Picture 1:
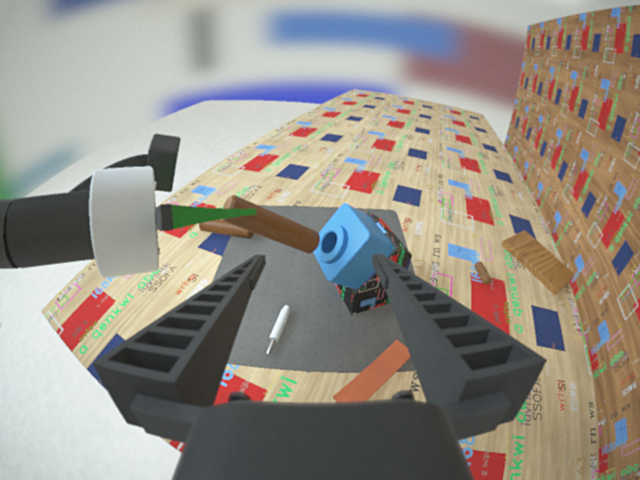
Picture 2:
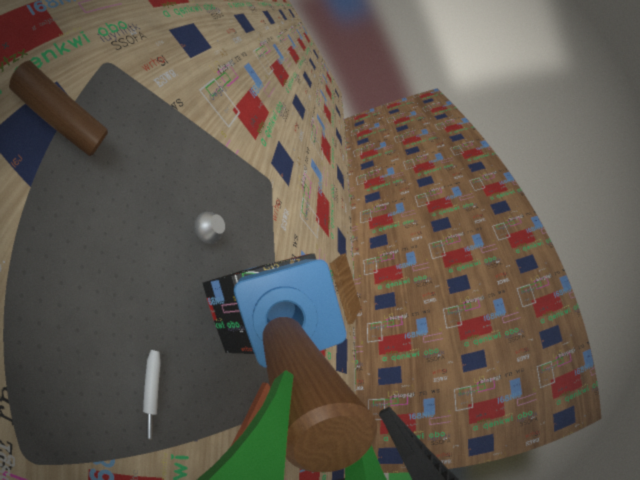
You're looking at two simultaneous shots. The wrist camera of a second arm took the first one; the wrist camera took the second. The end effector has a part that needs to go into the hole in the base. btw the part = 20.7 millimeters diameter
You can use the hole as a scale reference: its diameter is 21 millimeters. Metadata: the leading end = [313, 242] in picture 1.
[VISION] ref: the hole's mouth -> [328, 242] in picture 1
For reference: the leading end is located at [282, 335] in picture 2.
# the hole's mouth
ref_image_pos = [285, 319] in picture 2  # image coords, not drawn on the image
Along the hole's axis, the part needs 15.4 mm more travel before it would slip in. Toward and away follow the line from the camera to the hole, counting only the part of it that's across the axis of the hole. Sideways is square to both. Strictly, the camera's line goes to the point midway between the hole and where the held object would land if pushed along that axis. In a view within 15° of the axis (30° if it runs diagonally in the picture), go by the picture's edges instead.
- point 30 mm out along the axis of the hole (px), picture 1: [302, 230]
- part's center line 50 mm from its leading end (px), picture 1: [264, 222]
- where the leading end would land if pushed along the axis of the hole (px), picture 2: [279, 327]
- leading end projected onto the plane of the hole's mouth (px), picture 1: [326, 248]
